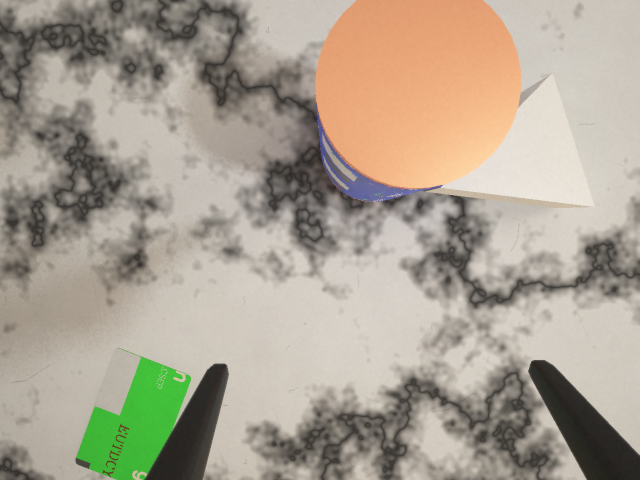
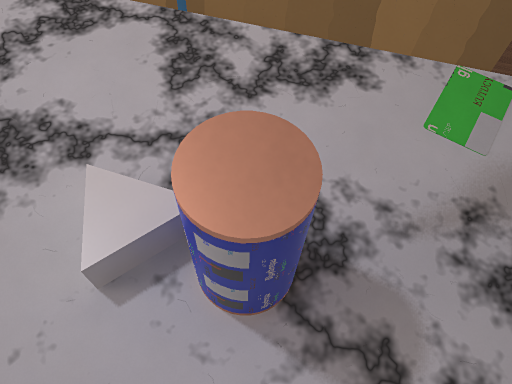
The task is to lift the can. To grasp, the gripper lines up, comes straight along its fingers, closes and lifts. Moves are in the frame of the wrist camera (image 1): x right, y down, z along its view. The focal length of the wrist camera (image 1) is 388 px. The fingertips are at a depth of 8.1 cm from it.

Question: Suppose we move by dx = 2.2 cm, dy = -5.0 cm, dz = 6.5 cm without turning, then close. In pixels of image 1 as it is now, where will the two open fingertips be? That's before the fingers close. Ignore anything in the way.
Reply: (326, 180) and (494, 177)

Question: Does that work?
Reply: No

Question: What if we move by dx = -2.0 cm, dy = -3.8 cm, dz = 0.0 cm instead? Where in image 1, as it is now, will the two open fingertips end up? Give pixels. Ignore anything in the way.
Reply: (132, 190) and (431, 184)

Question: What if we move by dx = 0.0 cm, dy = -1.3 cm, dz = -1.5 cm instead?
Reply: (207, 325) and (577, 320)

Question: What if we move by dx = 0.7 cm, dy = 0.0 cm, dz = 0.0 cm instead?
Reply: (259, 369) and (561, 366)
